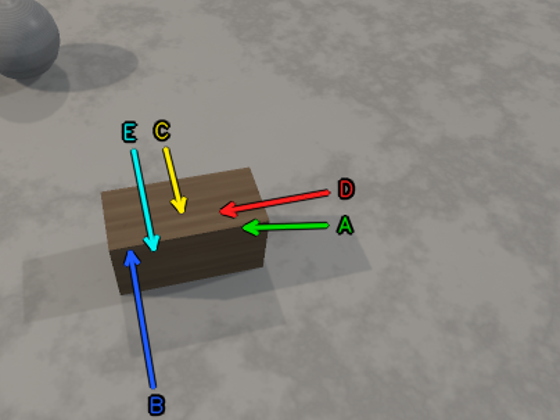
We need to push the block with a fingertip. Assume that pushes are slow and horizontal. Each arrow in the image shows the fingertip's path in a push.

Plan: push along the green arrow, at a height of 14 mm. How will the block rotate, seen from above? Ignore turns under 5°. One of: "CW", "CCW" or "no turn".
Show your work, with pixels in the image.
The push goes from (326, 225) to (245, 227).
In the image, it goes mostly left.
The center of mass is at (185, 231).
The push's line passes through the center of mass.
Pushing left, through the center of mass, slides it with almost no turn.
Answer: no turn
